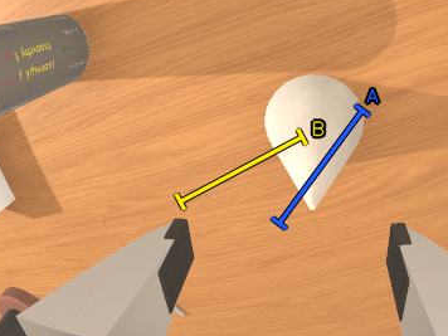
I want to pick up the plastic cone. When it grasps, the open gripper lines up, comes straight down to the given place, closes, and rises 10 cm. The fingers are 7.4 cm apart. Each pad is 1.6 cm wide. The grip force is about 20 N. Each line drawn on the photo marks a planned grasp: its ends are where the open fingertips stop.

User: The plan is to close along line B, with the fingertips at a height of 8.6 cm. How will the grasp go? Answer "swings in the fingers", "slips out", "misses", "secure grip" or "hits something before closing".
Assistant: misses
